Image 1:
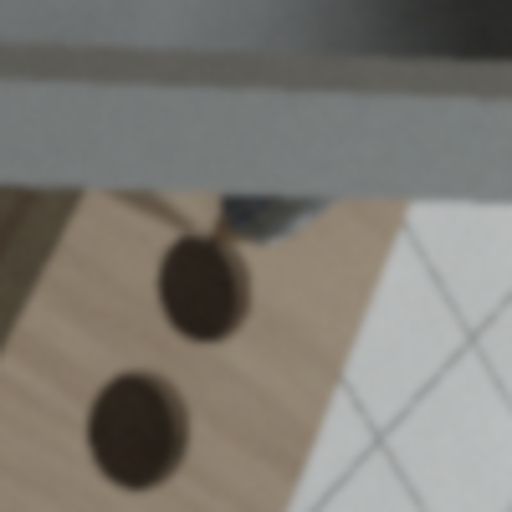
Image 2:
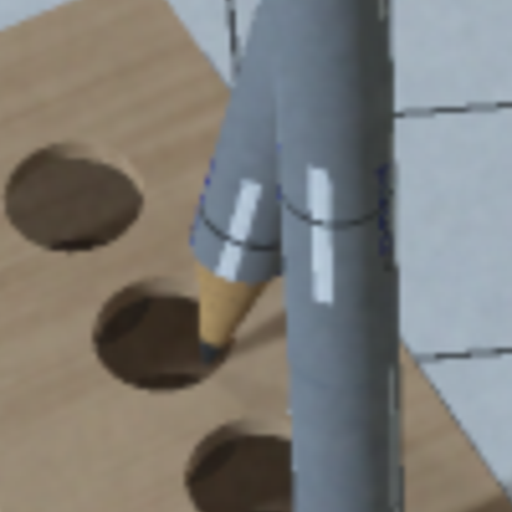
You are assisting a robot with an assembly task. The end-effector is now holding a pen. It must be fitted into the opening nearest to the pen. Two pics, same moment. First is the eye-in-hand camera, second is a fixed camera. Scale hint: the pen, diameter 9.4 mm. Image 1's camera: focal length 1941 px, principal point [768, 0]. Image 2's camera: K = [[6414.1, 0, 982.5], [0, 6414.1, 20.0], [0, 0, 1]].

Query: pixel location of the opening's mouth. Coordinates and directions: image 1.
[205, 286]
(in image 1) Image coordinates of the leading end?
[213, 241]
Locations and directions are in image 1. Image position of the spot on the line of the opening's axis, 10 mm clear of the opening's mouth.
[262, 273]
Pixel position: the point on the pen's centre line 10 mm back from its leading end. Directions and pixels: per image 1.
[245, 216]
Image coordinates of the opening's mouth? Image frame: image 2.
[164, 333]
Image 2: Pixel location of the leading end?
[206, 363]
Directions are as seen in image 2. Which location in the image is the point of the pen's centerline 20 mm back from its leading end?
[253, 204]
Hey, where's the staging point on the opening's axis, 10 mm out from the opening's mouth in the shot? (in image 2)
[159, 268]
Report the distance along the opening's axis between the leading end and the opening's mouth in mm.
0 mm
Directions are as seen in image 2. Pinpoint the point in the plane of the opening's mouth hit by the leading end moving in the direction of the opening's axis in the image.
[206, 364]
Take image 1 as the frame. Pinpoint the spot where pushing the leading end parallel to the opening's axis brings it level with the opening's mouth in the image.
[211, 241]
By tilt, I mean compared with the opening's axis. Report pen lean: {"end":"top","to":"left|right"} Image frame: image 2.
{"end":"top","to":"right"}
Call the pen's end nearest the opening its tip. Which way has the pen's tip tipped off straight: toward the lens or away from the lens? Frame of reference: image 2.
Toward the lens, by 10°.
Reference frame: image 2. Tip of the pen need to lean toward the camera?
No
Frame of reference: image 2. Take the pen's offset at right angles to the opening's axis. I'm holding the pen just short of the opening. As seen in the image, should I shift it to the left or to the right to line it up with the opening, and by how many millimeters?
To the left, 4 mm
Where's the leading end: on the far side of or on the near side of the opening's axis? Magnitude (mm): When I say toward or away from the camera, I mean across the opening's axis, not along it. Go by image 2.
Near side, 4 mm
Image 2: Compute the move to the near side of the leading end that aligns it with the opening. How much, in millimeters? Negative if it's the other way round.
-4
